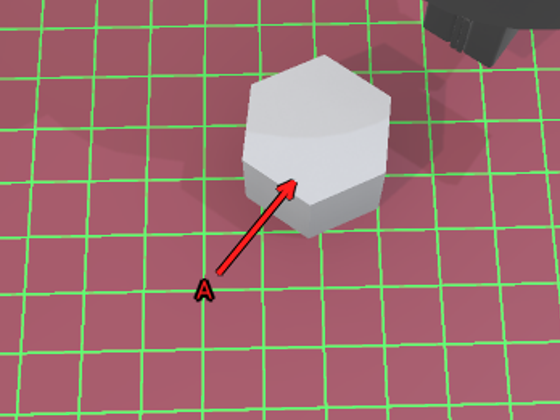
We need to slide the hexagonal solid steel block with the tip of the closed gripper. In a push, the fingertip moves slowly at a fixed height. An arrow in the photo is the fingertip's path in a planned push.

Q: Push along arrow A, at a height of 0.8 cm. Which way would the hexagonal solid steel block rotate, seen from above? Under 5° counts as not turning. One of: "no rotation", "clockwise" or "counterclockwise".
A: no rotation

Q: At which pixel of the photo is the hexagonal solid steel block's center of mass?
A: [316, 148]

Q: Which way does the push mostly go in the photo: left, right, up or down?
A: up

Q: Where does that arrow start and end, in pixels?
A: From [219, 272] to [292, 183]
